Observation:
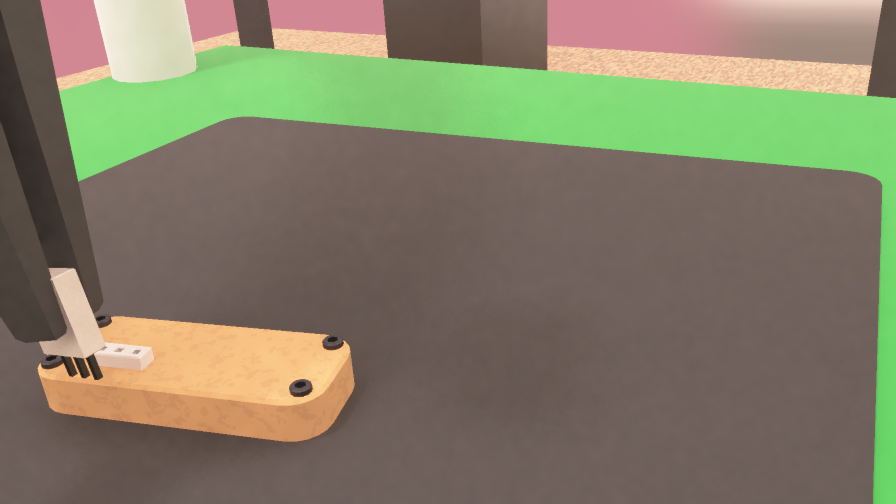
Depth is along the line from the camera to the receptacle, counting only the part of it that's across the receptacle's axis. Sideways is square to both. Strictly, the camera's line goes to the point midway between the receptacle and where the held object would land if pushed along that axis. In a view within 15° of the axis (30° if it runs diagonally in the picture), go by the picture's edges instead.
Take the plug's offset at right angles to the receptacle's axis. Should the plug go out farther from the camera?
Yes
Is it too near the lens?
Yes
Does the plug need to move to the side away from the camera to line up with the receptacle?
Yes
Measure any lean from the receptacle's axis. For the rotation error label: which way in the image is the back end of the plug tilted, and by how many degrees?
Left, 6°
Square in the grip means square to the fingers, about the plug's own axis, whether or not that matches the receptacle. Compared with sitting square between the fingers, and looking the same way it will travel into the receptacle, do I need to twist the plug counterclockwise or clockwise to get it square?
counterclockwise
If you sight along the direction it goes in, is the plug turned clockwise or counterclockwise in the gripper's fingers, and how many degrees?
Clockwise, 15 degrees
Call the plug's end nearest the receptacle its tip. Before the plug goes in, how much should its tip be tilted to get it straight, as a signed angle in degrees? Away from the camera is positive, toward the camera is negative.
+9°
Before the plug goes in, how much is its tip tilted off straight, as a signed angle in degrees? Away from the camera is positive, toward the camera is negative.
-9°
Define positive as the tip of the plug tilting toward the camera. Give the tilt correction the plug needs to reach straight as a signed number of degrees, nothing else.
-9
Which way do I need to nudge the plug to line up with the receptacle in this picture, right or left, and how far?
Right, 9.0 mm
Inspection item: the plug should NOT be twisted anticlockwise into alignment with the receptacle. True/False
False
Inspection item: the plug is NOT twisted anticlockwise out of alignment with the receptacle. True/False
True
